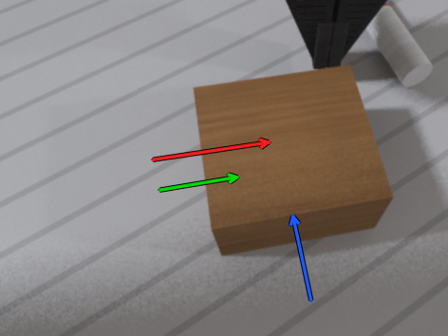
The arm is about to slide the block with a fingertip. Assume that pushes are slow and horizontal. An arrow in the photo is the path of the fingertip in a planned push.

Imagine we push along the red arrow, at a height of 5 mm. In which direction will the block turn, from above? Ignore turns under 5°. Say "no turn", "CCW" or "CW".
CW

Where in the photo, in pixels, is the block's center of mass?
(286, 159)

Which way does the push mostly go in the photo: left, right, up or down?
right
